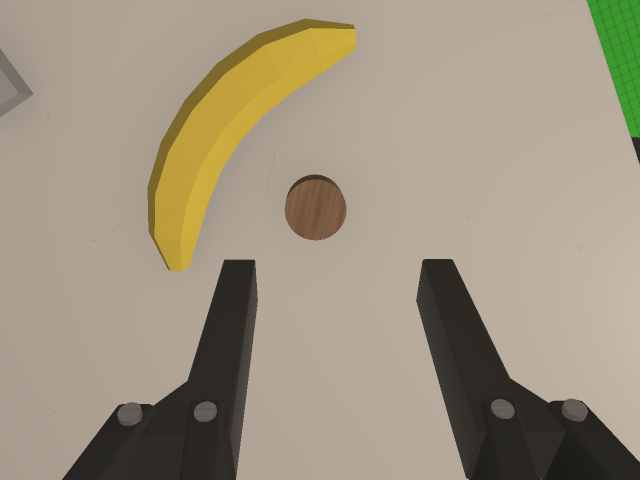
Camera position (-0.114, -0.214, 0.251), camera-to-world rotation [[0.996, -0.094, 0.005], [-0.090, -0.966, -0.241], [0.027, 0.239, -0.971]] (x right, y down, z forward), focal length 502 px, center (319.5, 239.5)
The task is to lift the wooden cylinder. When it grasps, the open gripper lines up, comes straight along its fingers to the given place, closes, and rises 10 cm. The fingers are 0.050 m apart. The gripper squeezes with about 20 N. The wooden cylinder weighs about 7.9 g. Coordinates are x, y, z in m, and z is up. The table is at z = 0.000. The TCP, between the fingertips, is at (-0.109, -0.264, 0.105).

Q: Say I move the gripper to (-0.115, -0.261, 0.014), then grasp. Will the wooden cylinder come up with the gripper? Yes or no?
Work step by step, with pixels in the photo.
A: Open fingertips: (260, 216) and (364, 217)
Their height above the table: 0.014 m
Way in: clear.
The fingers overlap it by 0.009 m from their tips.
Width at the pads: 0.028 m
Once gripped, the pads press on it head-on.
Weight: about 7.9 g
Center of mass: (315, 206)
The pads can hold that.
Answer: Yes

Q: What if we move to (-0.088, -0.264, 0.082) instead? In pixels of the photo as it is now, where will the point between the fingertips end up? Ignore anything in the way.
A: (391, 255)

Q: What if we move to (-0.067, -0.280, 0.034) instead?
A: (421, 255)

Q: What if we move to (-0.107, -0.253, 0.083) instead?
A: (335, 229)

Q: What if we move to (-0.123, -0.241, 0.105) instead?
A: (285, 212)
